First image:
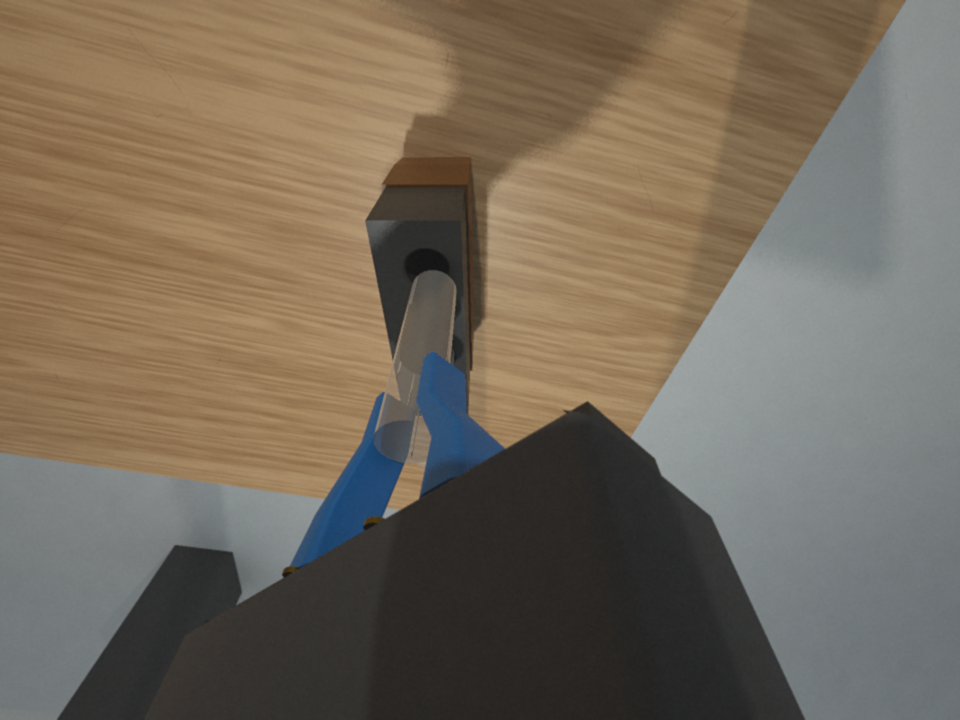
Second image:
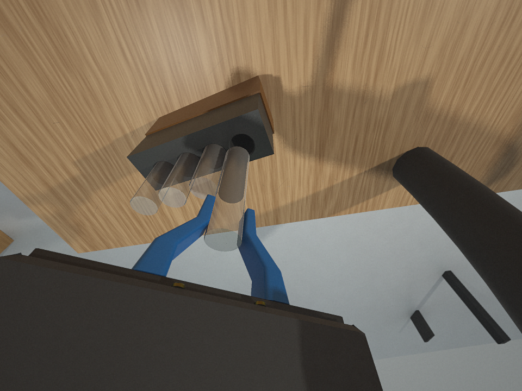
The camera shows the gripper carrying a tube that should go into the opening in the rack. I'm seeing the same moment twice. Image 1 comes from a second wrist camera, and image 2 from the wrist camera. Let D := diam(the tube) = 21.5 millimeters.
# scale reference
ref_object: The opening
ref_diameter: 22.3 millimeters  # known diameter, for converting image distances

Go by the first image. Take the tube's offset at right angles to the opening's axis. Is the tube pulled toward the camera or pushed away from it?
pushed
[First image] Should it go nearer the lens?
Yes
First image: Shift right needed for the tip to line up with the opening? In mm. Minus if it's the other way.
-5.4
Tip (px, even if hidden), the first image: (434, 289)
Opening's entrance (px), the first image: (427, 270)
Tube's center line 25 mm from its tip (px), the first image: (429, 318)
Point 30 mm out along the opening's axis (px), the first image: (419, 303)
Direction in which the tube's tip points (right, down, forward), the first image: [0.00, -0.65, 0.76]
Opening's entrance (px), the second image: (241, 146)
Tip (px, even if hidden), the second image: (237, 156)
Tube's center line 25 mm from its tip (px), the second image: (234, 172)
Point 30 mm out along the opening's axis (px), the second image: (239, 163)
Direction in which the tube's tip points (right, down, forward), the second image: [0.01, -0.65, 0.76]
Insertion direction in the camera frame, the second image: [0.01, -0.65, 0.76]
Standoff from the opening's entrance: 9.3 mm
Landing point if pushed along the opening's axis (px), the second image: (238, 151)
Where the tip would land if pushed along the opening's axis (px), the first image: (436, 279)
